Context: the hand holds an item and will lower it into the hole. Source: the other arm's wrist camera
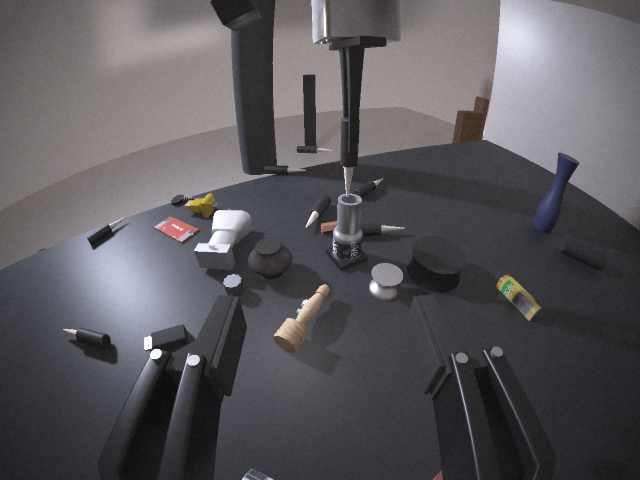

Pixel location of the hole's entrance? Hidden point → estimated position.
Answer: (349, 199)

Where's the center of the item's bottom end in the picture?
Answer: (347, 196)

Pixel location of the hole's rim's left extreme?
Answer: (341, 198)

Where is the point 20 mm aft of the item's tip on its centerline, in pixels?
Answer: (348, 177)

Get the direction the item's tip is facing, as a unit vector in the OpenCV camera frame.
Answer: [0.01, 0.79, 0.61]

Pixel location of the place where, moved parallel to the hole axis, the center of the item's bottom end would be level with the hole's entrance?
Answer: (347, 199)

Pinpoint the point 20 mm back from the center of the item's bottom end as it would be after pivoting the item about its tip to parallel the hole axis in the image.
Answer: (348, 177)

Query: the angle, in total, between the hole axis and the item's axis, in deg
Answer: 0.1
